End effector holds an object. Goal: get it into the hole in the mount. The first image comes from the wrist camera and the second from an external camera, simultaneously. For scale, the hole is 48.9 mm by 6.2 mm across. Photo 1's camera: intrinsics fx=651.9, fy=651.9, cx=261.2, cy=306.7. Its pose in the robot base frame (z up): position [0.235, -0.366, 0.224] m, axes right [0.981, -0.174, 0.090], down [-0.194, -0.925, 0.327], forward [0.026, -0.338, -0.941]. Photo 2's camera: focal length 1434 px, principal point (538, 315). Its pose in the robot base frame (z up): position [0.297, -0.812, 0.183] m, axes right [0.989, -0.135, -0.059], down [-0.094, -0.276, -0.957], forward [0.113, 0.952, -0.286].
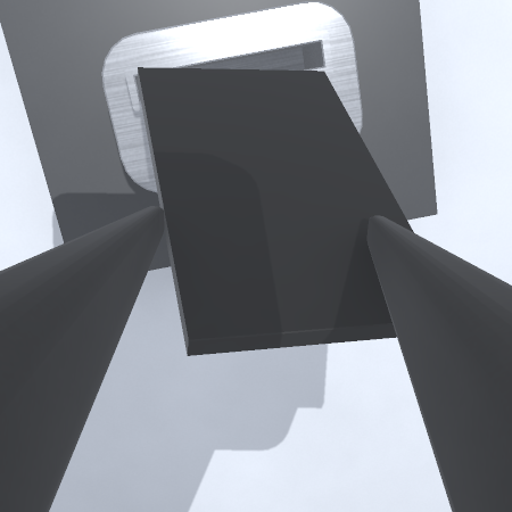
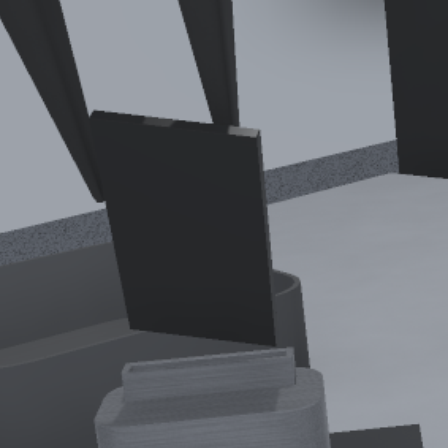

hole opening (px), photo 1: (230, 71)
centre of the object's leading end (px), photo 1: (233, 76)
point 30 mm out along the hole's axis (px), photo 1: (236, 69)
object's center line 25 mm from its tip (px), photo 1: (254, 133)
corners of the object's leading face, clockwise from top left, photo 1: (137, 66), (324, 70), (320, 84), (137, 82)
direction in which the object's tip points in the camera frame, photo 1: [-0.22, -0.73, 0.64]
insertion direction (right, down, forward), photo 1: [-0.09, -0.33, 0.94]
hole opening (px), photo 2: (208, 360)
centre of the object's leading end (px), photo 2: (204, 334)
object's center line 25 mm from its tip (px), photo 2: (196, 277)
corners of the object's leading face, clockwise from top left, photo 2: (133, 320), (278, 338), (276, 347), (130, 329)
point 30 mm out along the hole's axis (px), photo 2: (196, 269)
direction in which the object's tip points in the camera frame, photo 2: [-0.07, 0.70, 0.72]
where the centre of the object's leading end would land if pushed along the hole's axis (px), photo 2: (208, 361)
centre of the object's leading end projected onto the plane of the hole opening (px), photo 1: (231, 76)
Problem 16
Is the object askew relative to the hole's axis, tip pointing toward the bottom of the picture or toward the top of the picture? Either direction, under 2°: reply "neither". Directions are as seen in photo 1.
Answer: up
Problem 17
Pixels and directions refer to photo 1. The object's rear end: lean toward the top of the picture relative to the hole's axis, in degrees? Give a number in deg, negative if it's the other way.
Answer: -28.8
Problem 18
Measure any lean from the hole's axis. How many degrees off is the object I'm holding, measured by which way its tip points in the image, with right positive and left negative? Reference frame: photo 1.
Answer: -8.0°
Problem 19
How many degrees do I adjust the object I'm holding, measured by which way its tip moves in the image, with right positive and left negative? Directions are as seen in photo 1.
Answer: 8.0°
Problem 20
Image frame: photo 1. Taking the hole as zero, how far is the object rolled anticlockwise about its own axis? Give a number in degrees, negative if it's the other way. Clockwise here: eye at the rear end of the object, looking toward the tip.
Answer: -13.3
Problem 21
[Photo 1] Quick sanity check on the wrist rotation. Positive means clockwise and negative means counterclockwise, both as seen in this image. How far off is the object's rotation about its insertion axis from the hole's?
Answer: 13.3°
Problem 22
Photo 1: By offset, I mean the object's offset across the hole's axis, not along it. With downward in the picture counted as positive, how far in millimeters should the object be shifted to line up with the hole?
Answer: -1.3 mm
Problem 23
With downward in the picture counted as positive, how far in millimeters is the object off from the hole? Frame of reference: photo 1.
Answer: +1.3 mm
